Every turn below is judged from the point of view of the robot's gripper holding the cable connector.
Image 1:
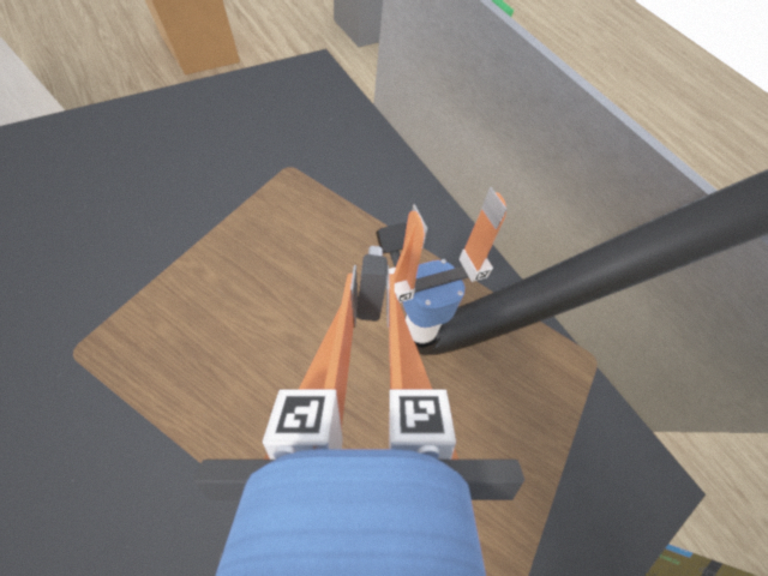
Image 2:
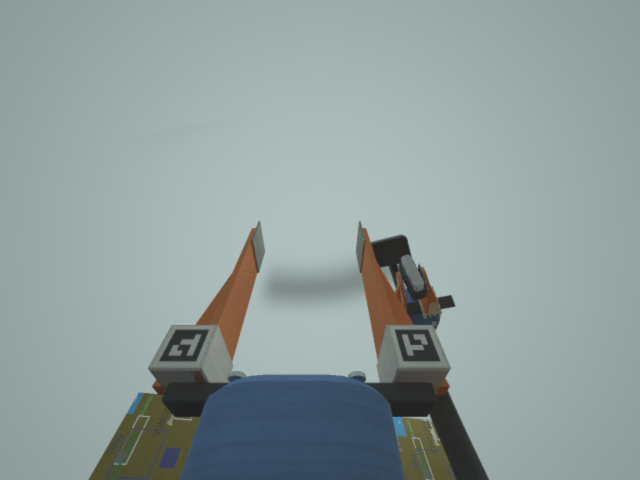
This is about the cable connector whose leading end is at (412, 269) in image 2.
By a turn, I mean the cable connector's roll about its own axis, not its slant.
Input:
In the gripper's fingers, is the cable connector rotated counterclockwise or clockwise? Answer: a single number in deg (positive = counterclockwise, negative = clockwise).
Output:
-8

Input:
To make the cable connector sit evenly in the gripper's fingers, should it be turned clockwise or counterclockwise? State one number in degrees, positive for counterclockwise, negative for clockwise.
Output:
8
